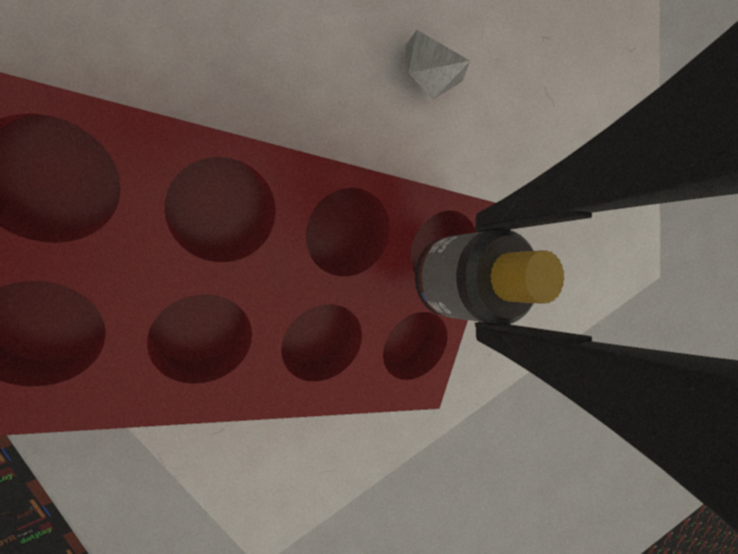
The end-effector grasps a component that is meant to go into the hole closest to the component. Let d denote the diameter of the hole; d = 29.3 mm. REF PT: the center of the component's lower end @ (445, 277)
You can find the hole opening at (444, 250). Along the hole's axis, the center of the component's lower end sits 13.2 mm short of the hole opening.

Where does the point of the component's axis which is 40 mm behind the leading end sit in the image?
(538, 277)
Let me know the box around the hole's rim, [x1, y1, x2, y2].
[410, 210, 476, 287]
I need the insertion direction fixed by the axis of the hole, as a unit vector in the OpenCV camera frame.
[-0.43, -0.32, 0.85]
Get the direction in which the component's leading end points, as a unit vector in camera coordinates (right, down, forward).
[-0.41, 0.00, 0.91]
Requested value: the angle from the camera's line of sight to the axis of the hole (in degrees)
39.3 degrees
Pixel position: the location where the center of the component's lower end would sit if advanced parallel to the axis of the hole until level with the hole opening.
(424, 265)
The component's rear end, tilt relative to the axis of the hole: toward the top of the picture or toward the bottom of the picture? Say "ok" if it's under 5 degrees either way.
Up
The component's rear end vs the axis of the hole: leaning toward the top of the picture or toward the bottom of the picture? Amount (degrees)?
Up, 16.4 degrees
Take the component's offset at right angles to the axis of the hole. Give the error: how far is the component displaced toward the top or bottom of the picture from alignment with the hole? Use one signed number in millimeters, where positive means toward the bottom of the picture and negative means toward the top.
+8 mm
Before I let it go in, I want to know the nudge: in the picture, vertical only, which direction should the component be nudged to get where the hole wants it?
Up
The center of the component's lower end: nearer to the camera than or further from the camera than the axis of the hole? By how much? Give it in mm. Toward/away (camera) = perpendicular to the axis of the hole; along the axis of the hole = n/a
Nearer, 5 mm
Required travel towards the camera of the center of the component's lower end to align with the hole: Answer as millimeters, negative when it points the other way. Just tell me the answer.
-5
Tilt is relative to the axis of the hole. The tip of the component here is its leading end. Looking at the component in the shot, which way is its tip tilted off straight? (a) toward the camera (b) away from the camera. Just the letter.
b
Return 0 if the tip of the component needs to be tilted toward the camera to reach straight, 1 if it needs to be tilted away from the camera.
0
